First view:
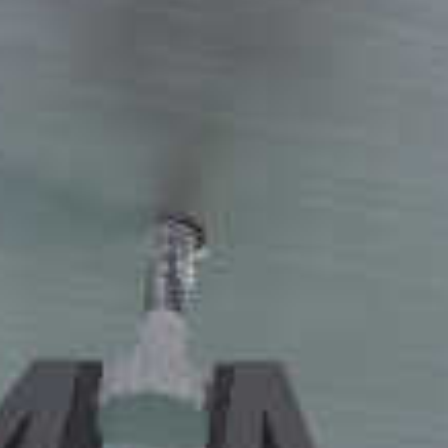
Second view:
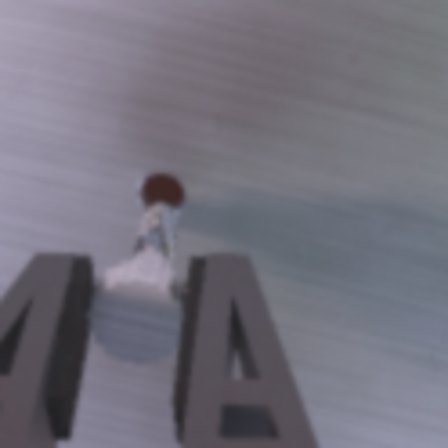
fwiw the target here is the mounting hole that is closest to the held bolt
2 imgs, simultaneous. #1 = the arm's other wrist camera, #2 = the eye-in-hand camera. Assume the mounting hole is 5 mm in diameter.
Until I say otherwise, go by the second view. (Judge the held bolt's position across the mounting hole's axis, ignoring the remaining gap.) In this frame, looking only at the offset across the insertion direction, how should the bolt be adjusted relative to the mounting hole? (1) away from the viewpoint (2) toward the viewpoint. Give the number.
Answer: 2
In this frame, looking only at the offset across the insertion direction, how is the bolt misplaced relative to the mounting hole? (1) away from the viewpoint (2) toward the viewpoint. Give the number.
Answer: 1
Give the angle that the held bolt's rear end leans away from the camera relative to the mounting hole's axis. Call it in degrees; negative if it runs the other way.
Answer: -1
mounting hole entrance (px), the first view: (178, 240)
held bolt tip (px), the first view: (173, 236)
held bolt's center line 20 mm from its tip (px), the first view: (153, 421)
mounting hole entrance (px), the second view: (162, 195)
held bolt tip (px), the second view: (161, 219)
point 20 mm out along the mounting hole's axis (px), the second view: (132, 295)
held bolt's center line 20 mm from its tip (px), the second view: (137, 320)
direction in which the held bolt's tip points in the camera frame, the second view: [0.02, -0.61, 0.79]
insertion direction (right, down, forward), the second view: [0.05, -0.62, 0.78]
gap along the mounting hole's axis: 1.6 mm
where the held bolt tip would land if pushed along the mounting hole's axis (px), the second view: (163, 212)
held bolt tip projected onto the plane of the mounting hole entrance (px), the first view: (174, 223)
